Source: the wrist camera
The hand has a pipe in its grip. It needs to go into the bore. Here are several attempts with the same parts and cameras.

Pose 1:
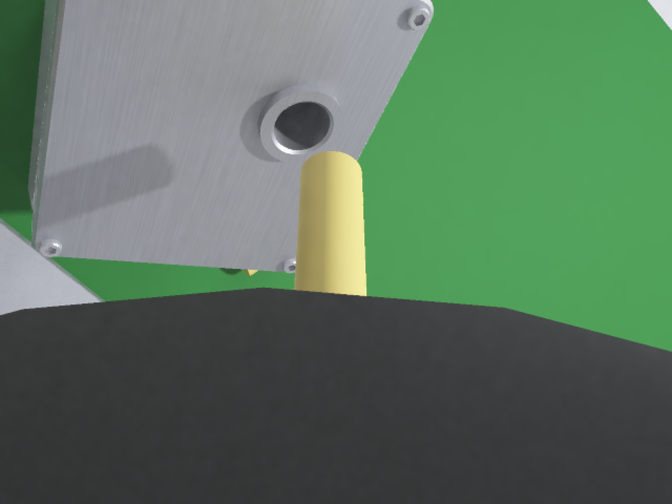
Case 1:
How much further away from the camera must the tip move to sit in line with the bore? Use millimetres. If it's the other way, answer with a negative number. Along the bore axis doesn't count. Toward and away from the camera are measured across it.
2
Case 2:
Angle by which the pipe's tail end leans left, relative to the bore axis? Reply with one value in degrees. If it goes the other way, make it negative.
16
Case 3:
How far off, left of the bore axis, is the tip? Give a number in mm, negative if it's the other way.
-2
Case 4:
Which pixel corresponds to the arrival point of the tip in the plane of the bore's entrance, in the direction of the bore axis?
[308, 120]

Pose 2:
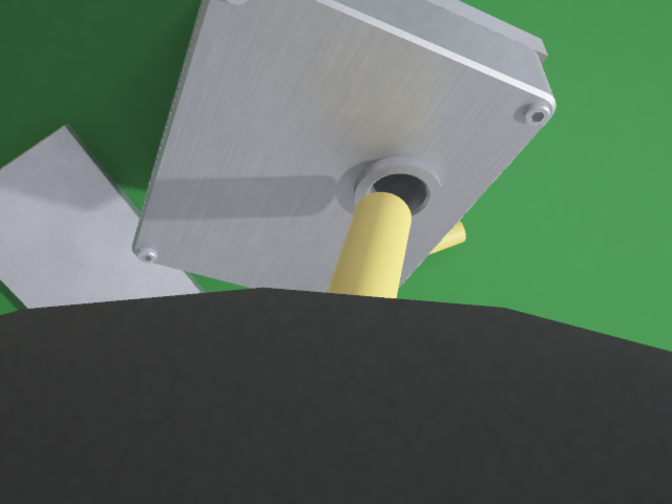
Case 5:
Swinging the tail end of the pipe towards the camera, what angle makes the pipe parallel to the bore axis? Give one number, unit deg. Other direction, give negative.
-15
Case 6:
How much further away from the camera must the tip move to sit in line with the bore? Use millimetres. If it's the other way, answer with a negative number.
1
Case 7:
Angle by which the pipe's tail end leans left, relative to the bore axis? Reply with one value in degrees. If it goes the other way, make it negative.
10
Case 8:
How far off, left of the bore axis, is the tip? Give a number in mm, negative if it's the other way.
5
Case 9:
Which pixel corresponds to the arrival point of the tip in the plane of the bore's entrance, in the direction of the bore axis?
[381, 195]

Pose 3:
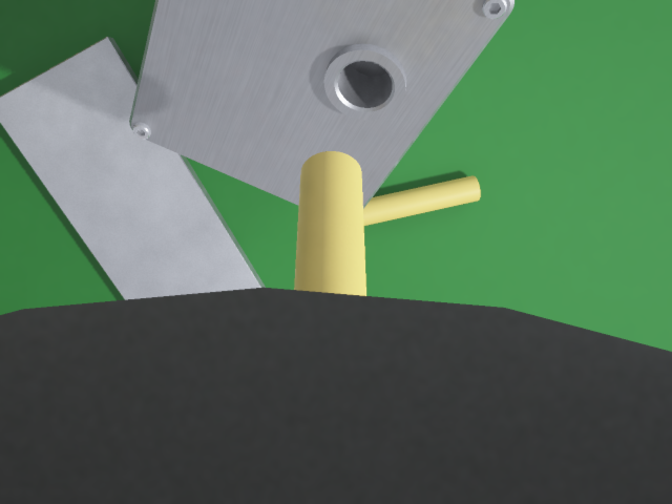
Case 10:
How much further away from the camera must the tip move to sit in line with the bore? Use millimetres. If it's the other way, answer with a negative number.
0
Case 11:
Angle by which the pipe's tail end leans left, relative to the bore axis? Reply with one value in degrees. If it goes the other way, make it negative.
-9
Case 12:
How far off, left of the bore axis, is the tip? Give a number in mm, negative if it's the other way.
3
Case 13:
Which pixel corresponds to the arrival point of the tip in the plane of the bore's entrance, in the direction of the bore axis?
[353, 83]

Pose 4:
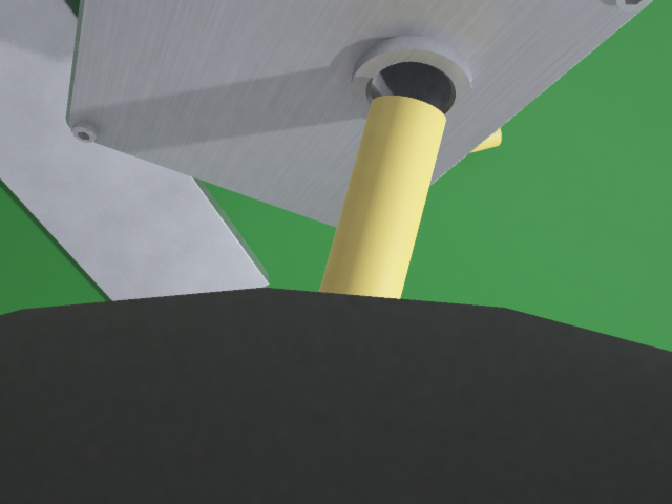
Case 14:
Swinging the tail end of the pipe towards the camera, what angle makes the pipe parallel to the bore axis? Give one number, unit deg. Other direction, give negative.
20
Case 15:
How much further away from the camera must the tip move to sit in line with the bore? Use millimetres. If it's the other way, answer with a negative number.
-2
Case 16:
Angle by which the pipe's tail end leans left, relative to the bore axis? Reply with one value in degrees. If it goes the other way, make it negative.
10
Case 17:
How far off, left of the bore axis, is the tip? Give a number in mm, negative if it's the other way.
0
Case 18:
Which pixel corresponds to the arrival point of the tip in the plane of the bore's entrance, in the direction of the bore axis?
[409, 101]

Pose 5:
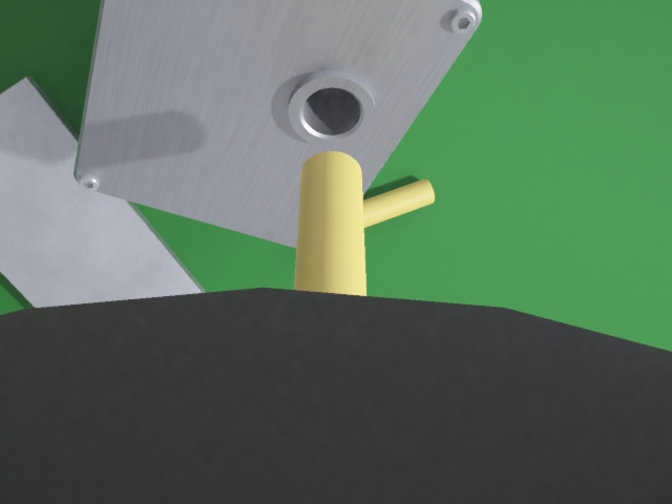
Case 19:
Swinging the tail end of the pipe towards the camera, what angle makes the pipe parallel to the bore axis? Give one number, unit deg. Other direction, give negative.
0
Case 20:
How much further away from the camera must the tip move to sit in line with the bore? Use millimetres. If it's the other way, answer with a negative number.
0
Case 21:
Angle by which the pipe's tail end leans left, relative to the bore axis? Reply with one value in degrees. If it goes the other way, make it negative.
0
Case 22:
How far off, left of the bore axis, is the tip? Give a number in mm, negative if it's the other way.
0
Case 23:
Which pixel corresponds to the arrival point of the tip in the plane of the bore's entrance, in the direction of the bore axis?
[331, 114]

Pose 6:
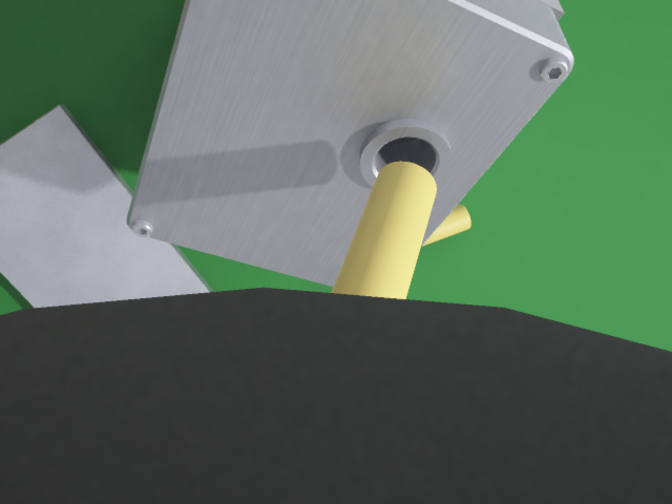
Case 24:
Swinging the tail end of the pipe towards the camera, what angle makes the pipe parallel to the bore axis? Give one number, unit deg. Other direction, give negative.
-4
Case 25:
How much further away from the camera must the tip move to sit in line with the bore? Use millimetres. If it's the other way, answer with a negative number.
2
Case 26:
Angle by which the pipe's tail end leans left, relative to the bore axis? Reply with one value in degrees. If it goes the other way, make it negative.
17
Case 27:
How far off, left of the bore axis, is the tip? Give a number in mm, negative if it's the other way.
0
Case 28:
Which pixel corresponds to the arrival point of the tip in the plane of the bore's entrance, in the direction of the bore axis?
[403, 159]

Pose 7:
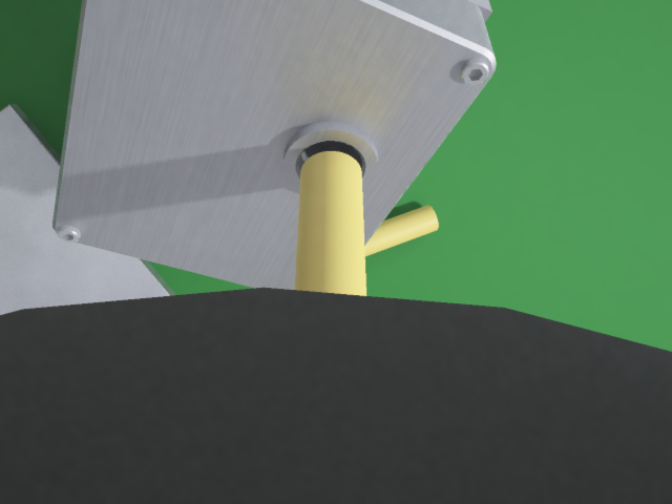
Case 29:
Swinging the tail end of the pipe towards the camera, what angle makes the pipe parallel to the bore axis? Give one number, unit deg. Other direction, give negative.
0
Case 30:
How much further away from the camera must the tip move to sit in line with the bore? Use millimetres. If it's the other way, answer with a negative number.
0
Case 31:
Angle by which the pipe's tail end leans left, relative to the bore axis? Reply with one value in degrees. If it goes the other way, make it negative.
0
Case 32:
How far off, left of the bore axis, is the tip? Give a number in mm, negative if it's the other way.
0
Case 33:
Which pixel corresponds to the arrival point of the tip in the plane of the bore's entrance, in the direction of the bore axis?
[331, 167]
